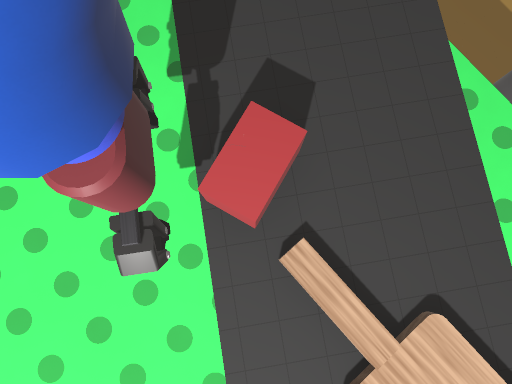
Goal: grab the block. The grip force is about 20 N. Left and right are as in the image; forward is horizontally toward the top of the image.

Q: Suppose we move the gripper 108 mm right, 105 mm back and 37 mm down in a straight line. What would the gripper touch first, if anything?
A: The block
